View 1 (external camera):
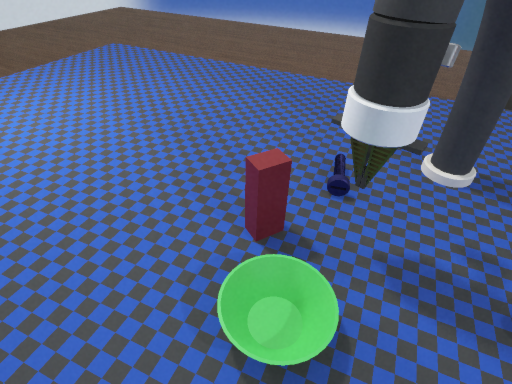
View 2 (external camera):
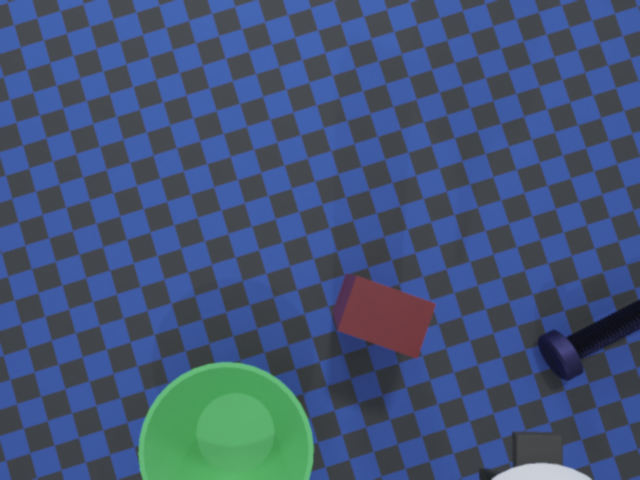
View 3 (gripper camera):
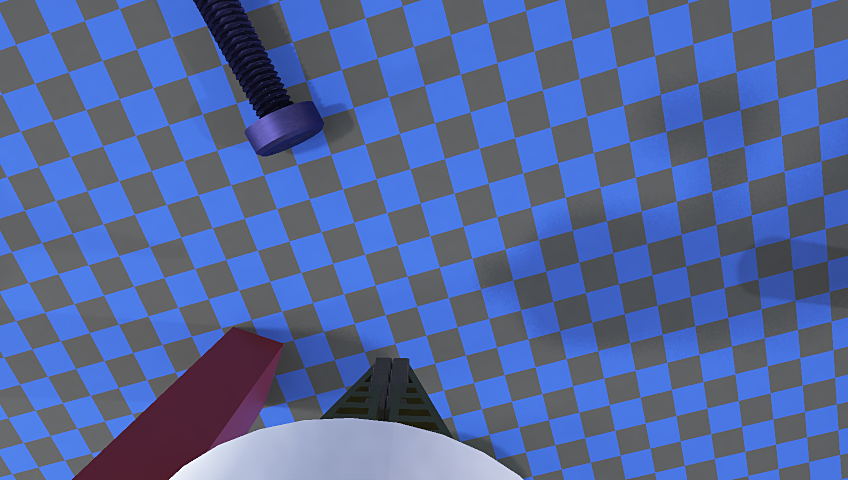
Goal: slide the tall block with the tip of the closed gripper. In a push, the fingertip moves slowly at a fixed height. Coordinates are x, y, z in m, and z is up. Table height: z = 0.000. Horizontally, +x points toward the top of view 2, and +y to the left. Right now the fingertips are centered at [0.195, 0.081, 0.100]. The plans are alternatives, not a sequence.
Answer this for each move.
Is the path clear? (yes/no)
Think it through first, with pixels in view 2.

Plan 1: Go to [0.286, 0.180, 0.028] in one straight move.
Path of the gripper's tip: [484, 478] to [323, 318]
Height above the table: 0.100 m to 0.028 m
After 0.088 m, a finger hits the tall block at [410, 356].
Answer: no

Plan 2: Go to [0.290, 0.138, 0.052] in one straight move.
Path of the gripper's tip: [484, 478] to [381, 316]
Height above the table: 0.100 m to 0.052 m
After 0.077 m, a finger hits the tall block at [421, 346].
Answer: no

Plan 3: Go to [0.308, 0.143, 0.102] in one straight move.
Path of the gripper's tip: [484, 478] to [381, 293]
Height above the table: 0.100 m to 0.102 m
After 0.080 m, a finger hits the tall block at [421, 347].
Answer: no
